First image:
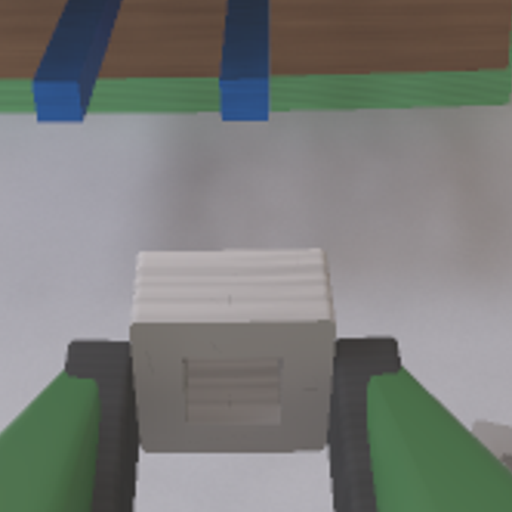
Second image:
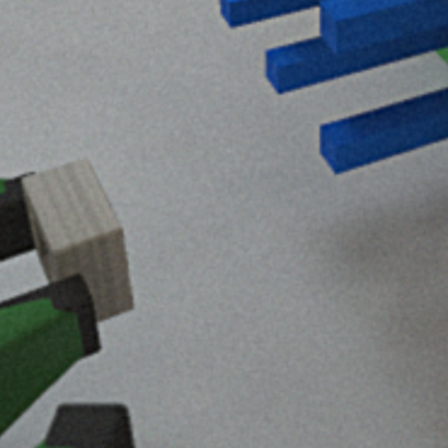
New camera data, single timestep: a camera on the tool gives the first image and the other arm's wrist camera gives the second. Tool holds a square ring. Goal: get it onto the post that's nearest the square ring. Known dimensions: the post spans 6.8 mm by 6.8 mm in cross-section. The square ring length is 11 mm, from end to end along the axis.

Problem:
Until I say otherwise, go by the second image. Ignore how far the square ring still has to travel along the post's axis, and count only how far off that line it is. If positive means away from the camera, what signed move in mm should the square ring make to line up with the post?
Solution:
-3 mm
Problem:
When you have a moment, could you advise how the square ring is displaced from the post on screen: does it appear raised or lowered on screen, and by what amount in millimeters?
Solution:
Lowered, 2 mm
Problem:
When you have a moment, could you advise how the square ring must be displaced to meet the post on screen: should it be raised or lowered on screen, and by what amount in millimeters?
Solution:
Raised, 2 mm
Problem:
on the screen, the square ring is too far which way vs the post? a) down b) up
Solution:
a
